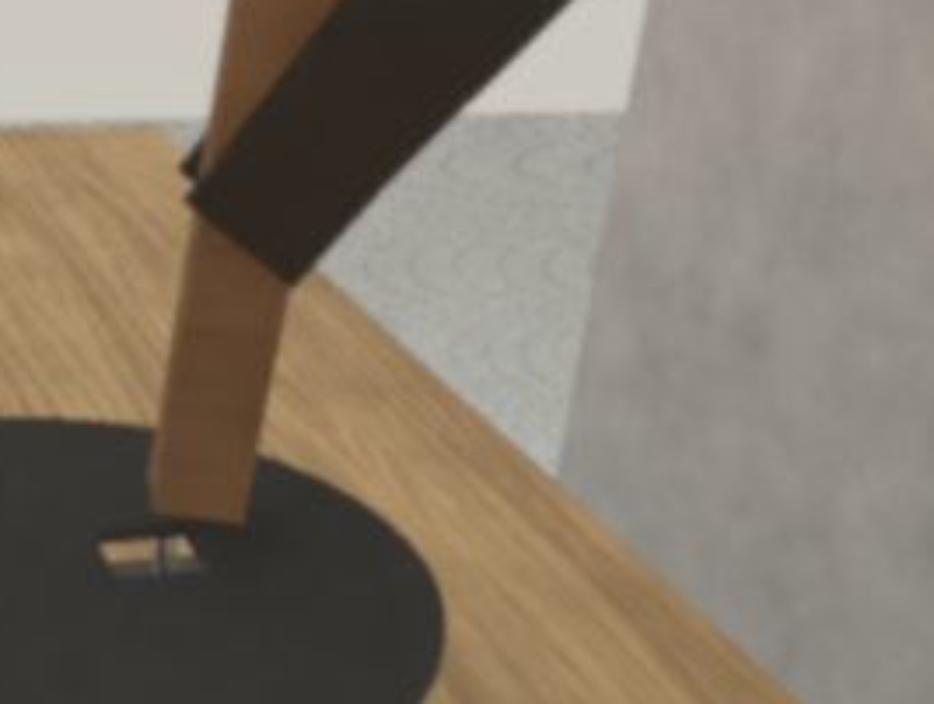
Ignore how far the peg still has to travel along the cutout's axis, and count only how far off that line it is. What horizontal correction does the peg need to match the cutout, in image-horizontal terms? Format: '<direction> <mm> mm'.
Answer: left 7.2 mm
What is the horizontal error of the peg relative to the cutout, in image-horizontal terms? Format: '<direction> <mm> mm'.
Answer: right 7.2 mm
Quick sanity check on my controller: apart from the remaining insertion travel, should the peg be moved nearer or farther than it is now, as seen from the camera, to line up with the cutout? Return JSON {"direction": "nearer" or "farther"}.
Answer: {"direction": "nearer"}
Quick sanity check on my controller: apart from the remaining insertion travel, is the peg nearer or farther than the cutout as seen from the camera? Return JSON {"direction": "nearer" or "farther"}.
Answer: {"direction": "farther"}
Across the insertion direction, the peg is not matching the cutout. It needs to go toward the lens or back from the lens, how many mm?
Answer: Toward the lens, 2.5 mm.
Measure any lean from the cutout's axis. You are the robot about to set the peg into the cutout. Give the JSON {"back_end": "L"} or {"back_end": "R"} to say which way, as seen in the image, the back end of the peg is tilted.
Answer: {"back_end": "R"}
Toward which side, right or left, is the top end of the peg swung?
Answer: right
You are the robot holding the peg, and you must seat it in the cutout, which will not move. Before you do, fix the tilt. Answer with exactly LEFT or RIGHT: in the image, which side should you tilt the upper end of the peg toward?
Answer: LEFT
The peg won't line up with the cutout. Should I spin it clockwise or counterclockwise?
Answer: Spin it 15° counterclockwise.
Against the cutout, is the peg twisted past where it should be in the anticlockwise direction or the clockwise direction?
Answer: clockwise
